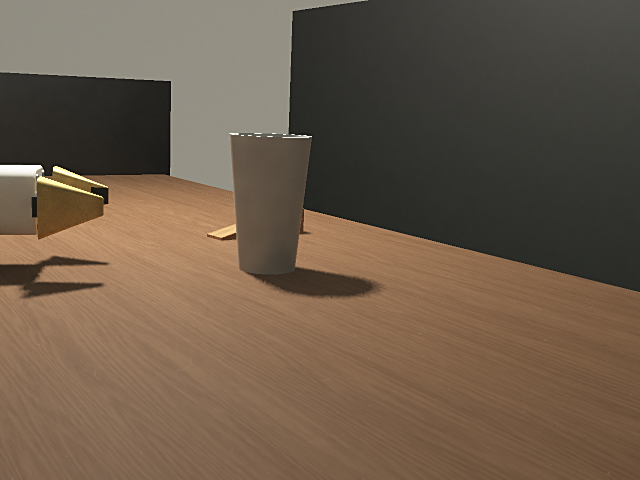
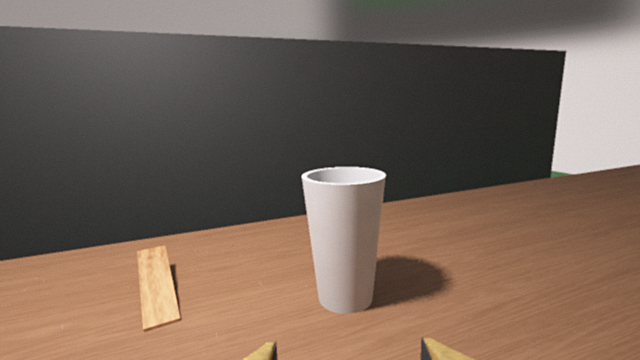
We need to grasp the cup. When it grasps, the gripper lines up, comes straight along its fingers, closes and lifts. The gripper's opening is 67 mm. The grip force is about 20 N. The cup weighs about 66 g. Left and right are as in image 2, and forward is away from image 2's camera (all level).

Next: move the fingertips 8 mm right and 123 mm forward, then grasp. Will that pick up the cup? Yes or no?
Yes

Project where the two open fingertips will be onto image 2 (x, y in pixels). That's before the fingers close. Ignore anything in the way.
[305, 245] and [385, 242]

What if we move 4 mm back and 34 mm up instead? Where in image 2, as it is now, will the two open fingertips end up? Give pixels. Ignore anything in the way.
[271, 292] and [425, 288]

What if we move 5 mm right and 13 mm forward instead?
[291, 334] and [423, 331]

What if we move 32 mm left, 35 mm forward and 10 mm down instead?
[230, 327] and [346, 324]

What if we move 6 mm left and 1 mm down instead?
[264, 357] and [407, 353]
